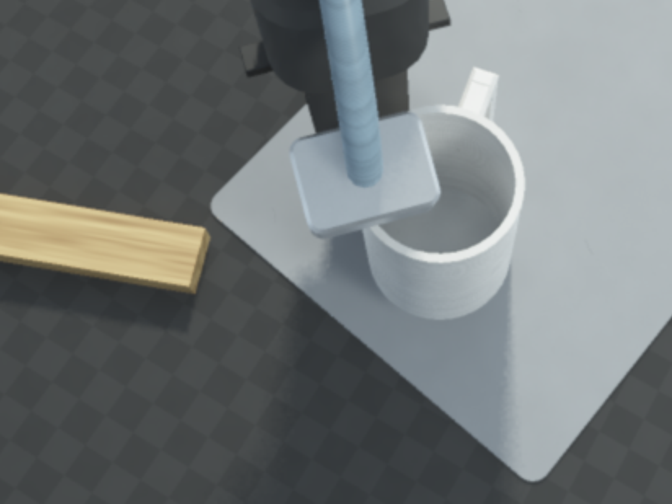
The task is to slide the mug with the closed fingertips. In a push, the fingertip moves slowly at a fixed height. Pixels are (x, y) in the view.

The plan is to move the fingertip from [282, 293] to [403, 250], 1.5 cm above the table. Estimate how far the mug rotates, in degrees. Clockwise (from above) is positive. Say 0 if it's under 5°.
0
